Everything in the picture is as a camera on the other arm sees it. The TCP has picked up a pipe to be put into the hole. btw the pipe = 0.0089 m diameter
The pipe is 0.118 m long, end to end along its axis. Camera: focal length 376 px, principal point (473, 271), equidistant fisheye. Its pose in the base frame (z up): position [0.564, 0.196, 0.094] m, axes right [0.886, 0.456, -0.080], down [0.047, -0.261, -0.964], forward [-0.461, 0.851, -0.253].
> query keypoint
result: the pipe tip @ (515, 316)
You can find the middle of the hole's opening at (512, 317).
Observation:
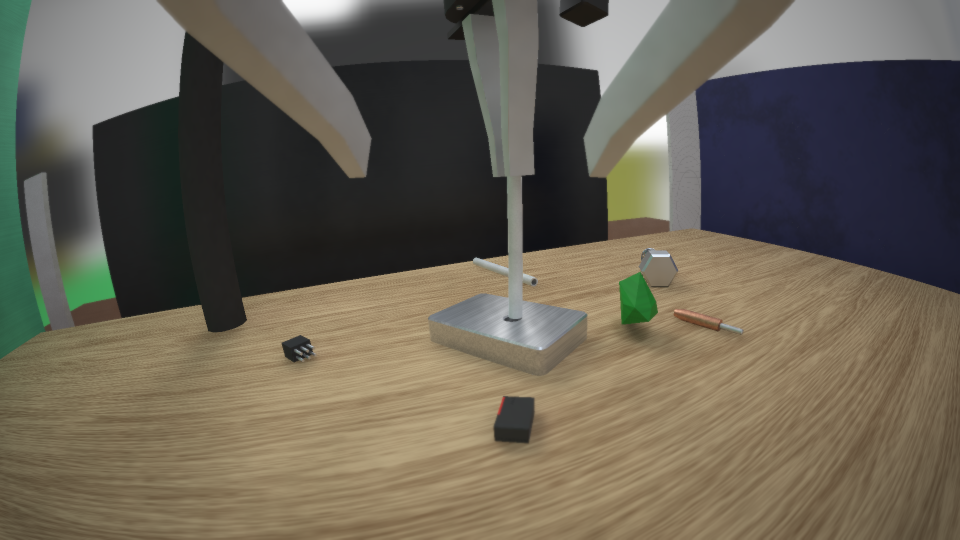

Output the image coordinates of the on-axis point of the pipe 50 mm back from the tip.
(515, 238)

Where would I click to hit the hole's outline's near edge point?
(512, 321)

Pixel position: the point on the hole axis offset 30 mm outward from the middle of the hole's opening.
(509, 272)

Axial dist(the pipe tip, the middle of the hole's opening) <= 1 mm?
Yes

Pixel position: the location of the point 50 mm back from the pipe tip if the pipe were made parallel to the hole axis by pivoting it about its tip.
(511, 239)

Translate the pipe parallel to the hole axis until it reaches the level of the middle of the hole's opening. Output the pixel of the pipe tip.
(515, 317)

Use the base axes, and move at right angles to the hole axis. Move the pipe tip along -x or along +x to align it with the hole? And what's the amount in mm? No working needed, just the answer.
-x, 1.5 mm

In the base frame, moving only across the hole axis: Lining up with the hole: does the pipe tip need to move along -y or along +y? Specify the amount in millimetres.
-y, 1.9 mm

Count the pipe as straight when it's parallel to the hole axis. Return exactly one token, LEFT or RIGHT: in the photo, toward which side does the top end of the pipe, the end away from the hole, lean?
RIGHT

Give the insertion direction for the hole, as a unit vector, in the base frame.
[0.00, 0.00, -1.00]

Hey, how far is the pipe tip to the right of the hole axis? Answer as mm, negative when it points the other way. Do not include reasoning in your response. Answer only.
2.2

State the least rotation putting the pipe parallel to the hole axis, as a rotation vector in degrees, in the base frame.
[3, -2, 0]
